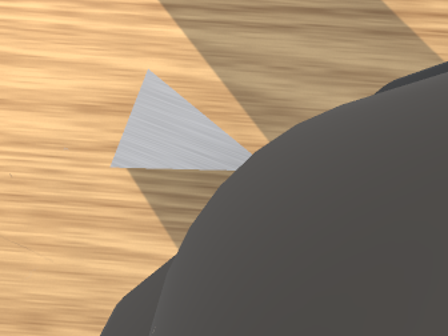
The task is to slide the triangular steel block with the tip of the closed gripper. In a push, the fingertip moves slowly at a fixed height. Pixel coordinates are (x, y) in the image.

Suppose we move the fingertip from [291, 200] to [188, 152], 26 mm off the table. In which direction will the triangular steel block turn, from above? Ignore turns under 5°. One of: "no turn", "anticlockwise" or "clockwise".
anticlockwise
